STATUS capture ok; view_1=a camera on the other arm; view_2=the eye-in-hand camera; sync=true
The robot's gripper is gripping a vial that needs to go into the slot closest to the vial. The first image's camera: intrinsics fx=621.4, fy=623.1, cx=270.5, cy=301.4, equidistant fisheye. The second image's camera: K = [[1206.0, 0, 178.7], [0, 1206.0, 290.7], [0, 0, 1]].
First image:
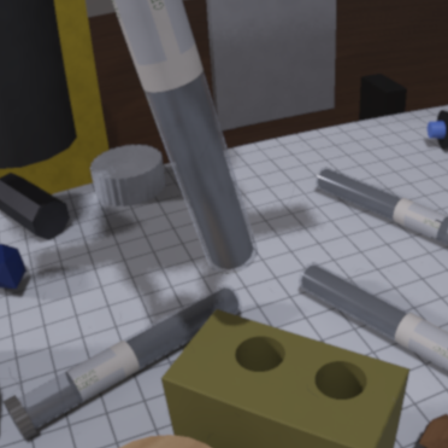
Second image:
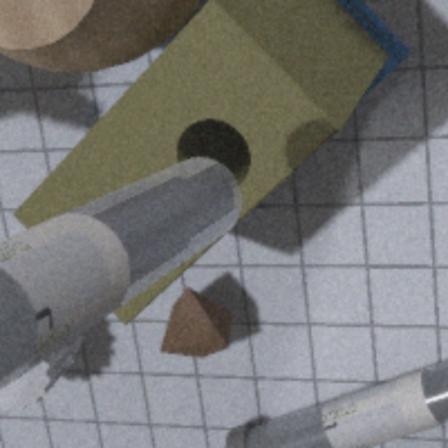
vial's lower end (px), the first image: (233, 258)
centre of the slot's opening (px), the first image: (260, 353)
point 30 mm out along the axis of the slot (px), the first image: (255, 271)
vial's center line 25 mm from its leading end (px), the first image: (207, 180)
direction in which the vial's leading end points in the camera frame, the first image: [0.22, 0.70, 0.68]
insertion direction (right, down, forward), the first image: [0.02, 0.76, 0.65]
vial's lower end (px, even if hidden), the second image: (203, 198)
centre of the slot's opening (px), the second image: (213, 156)
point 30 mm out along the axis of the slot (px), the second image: (160, 215)
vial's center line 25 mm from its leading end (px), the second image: (152, 226)
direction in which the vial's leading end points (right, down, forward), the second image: [0.31, -0.23, 0.92]
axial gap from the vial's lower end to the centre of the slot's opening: 30 mm
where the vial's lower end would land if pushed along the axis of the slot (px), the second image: (252, 139)
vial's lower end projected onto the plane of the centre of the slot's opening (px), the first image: (240, 339)
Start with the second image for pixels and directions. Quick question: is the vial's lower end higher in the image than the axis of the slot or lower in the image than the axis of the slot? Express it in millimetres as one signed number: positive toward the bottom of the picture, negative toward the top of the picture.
-4
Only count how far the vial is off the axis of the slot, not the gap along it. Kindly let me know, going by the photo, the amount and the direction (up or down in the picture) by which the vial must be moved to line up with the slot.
Down, 4 mm
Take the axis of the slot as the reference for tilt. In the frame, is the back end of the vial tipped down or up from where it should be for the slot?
up
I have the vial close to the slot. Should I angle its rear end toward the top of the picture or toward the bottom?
Bottom
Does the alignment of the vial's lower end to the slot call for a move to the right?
no
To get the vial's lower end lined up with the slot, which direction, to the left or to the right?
left
